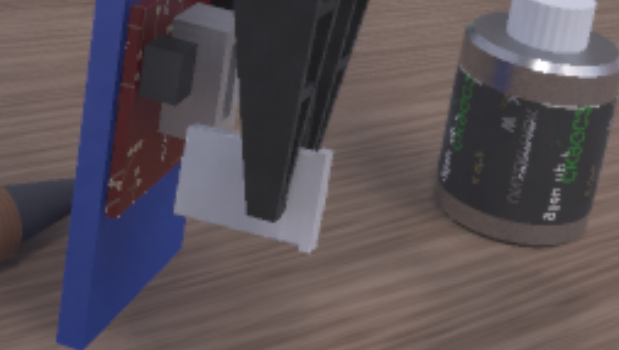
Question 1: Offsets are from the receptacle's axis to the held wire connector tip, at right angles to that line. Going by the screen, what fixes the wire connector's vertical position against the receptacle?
Bring it higher
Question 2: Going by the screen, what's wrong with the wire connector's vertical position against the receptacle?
It's low
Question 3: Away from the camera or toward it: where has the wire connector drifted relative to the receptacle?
Toward it
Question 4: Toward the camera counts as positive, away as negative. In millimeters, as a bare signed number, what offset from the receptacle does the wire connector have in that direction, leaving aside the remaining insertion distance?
20.6
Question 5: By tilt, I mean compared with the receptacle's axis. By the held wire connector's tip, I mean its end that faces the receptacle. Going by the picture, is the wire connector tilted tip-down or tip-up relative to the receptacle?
tip-down
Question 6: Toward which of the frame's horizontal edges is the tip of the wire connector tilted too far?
Toward the bottom edge
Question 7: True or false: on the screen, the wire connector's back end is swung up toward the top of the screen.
True
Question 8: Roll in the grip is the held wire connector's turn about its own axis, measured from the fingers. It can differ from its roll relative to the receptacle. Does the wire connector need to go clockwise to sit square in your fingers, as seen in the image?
No
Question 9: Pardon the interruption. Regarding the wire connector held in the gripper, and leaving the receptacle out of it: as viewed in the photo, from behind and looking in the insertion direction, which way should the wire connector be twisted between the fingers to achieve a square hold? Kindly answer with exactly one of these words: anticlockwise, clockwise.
anticlockwise
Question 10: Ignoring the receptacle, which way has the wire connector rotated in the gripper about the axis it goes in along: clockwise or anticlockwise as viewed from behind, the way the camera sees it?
clockwise
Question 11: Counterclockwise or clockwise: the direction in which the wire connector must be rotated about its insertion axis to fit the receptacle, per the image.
counterclockwise
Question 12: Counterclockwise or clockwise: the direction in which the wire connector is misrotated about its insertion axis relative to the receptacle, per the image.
clockwise
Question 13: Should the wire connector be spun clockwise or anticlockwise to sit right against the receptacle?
anticlockwise
